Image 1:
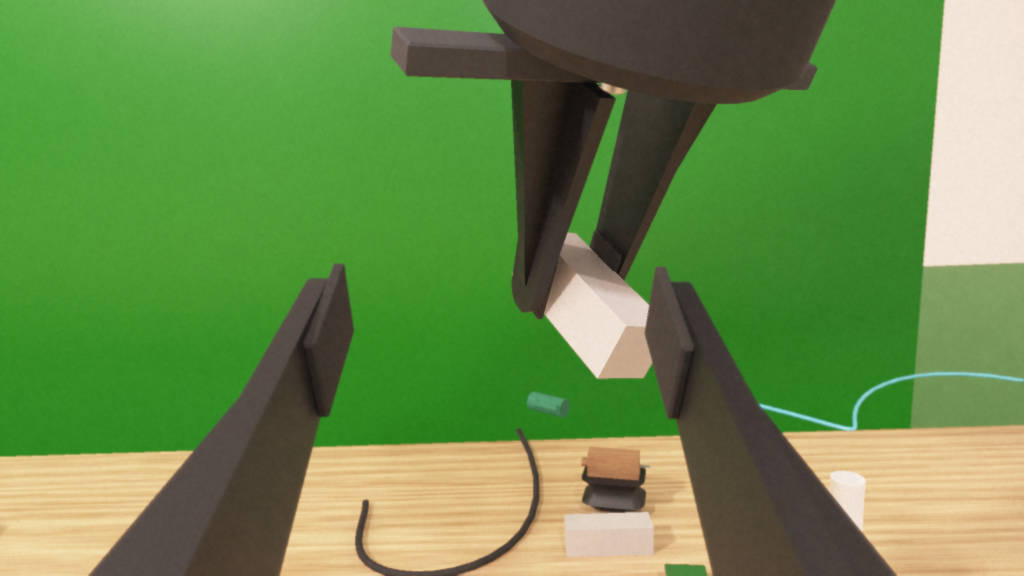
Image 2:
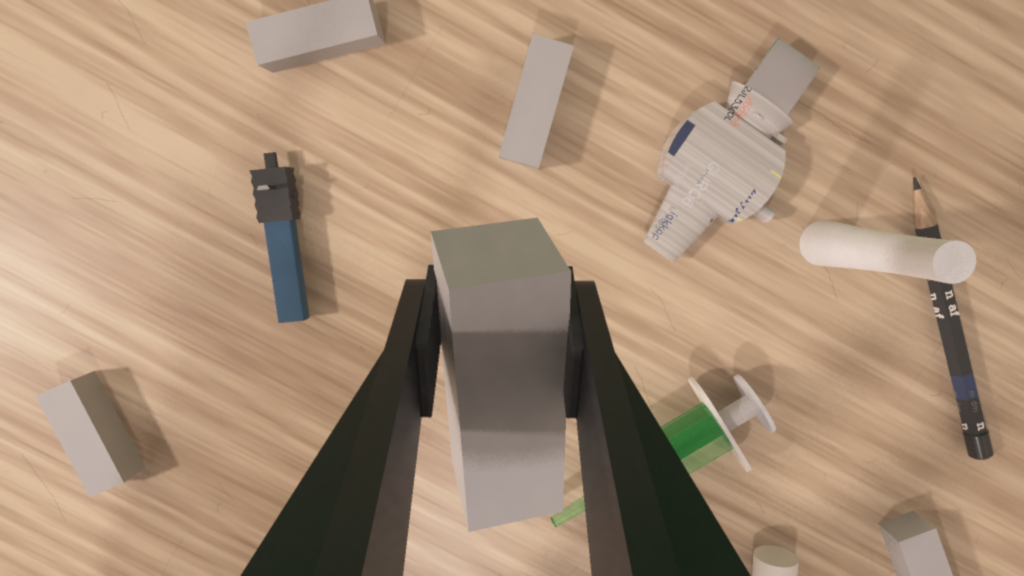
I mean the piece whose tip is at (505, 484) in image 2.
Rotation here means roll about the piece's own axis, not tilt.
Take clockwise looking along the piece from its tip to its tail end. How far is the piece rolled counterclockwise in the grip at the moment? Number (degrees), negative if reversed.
-13
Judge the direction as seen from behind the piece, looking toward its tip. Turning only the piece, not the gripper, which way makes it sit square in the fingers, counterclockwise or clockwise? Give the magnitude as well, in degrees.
clockwise, 13°
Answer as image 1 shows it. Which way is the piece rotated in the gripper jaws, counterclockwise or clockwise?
clockwise
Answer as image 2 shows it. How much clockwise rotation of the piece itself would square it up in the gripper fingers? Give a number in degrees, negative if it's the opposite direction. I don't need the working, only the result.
13
